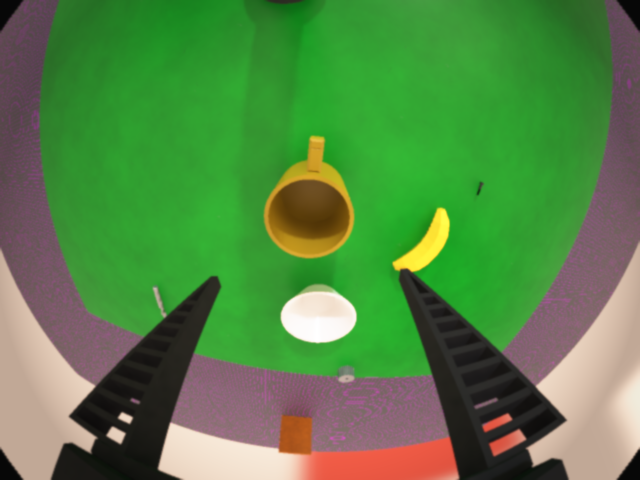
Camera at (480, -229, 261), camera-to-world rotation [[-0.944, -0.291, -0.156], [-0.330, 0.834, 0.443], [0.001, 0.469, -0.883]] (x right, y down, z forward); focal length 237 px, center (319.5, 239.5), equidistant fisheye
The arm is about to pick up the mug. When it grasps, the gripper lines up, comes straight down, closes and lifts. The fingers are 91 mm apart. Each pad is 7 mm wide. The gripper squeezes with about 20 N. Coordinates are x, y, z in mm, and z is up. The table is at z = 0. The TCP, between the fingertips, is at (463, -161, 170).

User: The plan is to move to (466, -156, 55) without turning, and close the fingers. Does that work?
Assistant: Yes

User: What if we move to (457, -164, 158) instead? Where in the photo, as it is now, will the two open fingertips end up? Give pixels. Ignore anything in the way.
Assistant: (238, 268) and (405, 260)

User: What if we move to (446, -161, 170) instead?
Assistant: (250, 291) and (425, 282)
